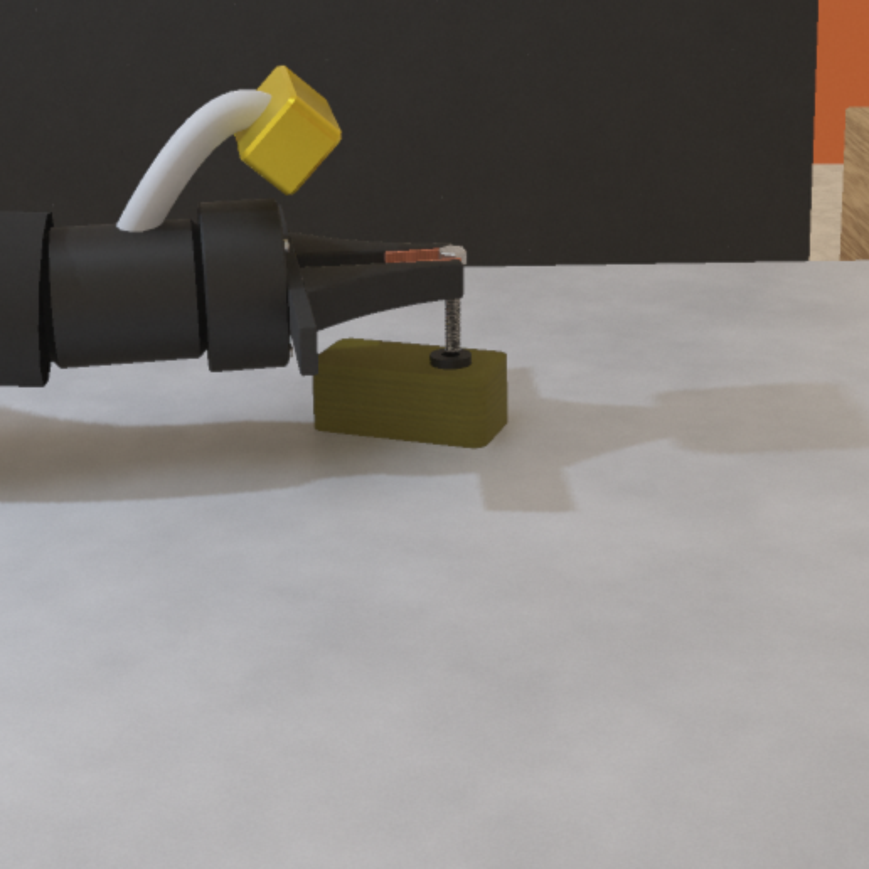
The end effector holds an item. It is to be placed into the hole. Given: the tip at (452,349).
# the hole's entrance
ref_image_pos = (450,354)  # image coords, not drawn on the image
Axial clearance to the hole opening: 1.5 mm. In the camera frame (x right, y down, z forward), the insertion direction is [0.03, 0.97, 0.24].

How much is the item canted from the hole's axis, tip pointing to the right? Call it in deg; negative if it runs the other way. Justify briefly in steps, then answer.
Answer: Tip at (452,349)
30 mm back along its center line: (452,274)
If it were straight, that would be at (451,272)
The difference has a component of 1.3 px to the right
At about 2.71 px/mm, that's 1.3 / 2.71 = 0.5 mm
Its rear end leans asin(0.5 / 30) = 1° that way, so its tip points to the left
So: -1

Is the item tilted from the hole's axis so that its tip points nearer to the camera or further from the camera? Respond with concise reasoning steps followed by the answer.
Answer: If it were straight, the item would be seen about 72° from end-on
It's seen about 66° from end-on
Its rear end leans 72 - 66 = 6° nearer to the camera, so its tip points further from the camera
So: Further

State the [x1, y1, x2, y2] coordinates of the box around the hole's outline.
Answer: [441, 351, 460, 357]

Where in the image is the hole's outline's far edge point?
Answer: (450,351)

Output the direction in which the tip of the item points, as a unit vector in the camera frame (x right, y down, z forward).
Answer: [0.02, 0.94, 0.34]

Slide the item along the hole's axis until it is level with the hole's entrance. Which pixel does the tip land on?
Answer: (452,353)
